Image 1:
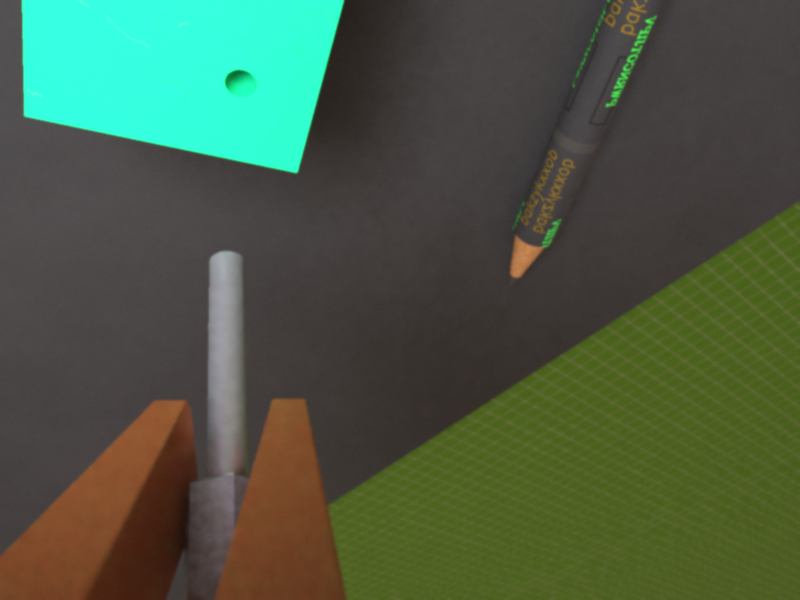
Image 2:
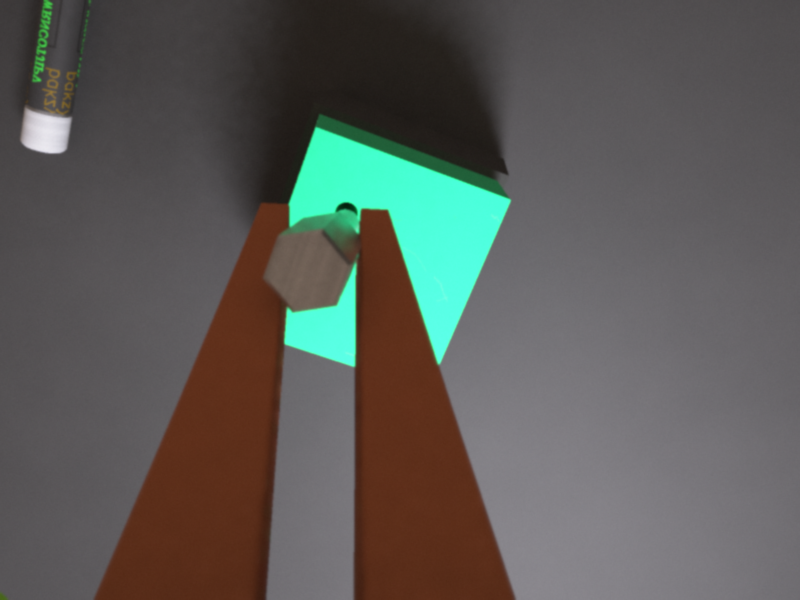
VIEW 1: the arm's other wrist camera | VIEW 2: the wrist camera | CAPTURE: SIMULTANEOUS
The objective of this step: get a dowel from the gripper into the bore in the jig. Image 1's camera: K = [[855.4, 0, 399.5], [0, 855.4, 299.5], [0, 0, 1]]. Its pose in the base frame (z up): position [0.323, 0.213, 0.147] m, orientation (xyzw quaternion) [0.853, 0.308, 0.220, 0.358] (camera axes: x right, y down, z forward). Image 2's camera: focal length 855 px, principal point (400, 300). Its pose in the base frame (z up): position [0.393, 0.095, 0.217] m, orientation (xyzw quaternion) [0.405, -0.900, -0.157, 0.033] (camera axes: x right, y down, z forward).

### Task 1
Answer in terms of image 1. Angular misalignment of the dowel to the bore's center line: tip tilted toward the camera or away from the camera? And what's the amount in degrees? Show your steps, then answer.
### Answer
Tip at (227, 258)
30 mm back along its center line: (227, 440)
If it were straight, that would be at (204, 422)
The difference has a component of 18.7 px away from the camera
At about 4.35 px/mm, that's 18.7 / 4.35 = 4.3 mm
Its rear end leans asin(4.3 / 30) = 8° that way, so its tip points toward the camera
Answer: 8° toward
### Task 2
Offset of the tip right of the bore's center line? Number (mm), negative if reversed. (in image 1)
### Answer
2.0
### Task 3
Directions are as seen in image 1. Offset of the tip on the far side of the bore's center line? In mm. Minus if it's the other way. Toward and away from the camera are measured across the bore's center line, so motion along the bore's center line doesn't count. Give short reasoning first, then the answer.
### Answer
Image 1: tip at (227, 258), bore at (240, 83)
Image 2: tip at (345, 222), bore at (346, 213)
Let g be the gap along the axis, d the offset away from image 1's camera, and s the offset to the right in image 1
s ≈ 2.0 mm
In image 1 it looks 25.9 mm out along the axis: 0.55 g + 0.83 d - 0.01 s = 25.9
In image 2 it looks 1.9 mm out along the axis: 0.26 g - 0.93 d - 0.25 s = 1.9
Solving: g = 35.9 mm, d = 7.5 mm
Answer: 7.5
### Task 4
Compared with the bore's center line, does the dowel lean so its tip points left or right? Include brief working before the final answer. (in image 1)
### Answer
Tip at (227, 258)
30 mm back along its center line: (227, 440)
If it were straight, that would be at (204, 422)
The difference has a component of 26.2 px right
At about 7.81 px/mm, that's 26.2 / 7.81 = 3.4 mm
Its rear end leans asin(3.4 / 30) = 7° that way, so its tip points left
Answer: left
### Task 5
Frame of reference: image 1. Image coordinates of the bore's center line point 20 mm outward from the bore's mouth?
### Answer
(229, 154)
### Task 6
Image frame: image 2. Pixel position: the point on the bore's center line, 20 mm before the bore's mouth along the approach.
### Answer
(345, 237)
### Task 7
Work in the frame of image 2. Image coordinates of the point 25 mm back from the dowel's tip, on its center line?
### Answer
(334, 237)
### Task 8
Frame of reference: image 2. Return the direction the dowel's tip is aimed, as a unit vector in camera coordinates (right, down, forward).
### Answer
[0.01, -0.19, 0.98]
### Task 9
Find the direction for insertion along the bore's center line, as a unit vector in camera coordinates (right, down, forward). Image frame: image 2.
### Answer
[-0.05, -0.35, 0.93]
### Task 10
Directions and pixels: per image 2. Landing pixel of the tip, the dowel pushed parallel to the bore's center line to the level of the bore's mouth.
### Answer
(347, 182)
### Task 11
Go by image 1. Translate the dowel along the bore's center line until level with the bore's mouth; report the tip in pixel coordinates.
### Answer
(246, 119)
